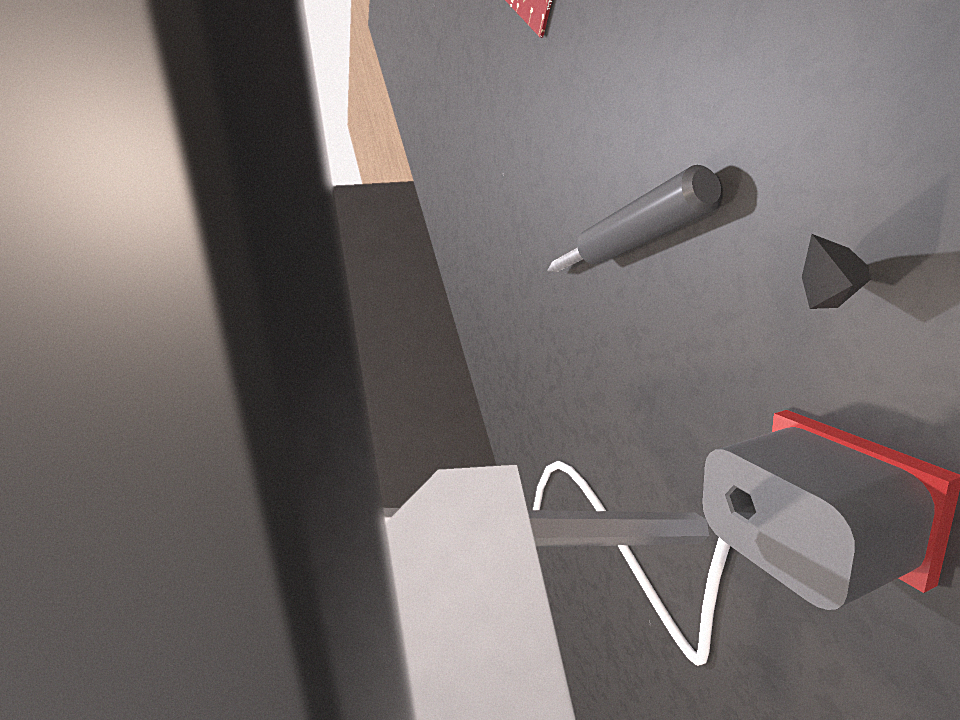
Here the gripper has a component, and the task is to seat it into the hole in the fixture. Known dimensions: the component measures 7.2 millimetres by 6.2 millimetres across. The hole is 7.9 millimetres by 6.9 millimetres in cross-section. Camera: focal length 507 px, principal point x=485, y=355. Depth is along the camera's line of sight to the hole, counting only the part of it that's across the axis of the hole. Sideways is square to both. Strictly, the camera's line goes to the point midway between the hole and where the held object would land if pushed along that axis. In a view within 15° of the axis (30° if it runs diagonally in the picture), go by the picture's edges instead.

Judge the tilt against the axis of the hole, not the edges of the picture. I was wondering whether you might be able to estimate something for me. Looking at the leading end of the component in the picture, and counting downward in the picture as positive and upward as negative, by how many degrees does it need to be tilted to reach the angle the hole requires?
-13°

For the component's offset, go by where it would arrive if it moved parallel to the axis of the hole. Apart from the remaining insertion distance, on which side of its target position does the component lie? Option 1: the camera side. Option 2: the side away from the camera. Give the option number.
2

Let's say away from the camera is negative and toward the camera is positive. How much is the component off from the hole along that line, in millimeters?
-4.6 mm

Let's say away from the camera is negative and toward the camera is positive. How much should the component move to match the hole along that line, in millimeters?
+4.6 mm

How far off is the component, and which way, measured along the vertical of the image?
1.7 mm toward the bottom

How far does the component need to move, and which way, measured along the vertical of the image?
1.7 mm toward the top

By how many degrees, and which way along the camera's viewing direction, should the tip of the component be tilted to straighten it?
13° toward the camera

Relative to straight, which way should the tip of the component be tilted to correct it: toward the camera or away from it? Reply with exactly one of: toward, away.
toward

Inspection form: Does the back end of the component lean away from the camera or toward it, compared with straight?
The back end leans 13° toward the camera.
